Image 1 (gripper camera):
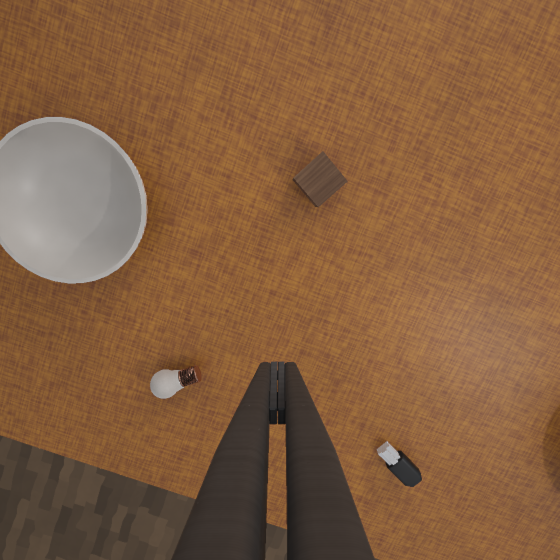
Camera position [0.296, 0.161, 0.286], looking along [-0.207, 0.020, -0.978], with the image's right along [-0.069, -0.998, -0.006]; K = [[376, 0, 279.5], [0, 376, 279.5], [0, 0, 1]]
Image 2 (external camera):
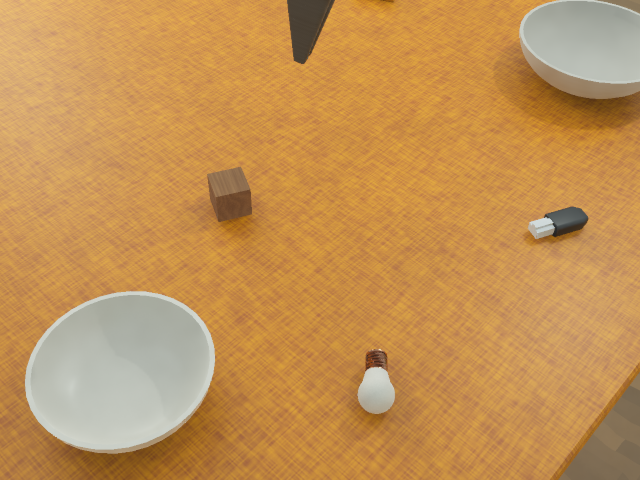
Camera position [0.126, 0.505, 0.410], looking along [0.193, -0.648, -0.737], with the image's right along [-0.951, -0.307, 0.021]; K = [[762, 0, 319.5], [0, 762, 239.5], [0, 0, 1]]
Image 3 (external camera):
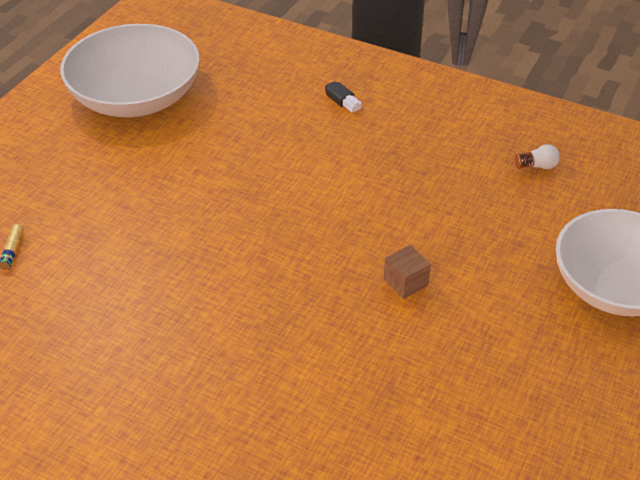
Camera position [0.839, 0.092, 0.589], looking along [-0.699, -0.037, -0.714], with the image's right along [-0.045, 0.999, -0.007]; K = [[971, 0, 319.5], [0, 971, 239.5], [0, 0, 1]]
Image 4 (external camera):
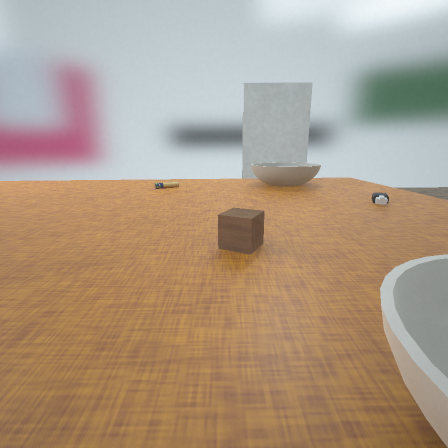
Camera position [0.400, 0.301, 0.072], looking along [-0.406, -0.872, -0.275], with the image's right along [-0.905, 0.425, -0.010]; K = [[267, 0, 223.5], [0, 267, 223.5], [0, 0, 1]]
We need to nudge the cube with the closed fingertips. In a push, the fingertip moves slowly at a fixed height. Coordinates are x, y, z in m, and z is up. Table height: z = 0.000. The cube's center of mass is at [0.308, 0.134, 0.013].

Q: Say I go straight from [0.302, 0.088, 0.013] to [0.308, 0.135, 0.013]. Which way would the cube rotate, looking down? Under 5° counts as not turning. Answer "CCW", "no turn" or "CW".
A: no turn

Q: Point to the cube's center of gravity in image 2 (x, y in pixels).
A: [229, 194]
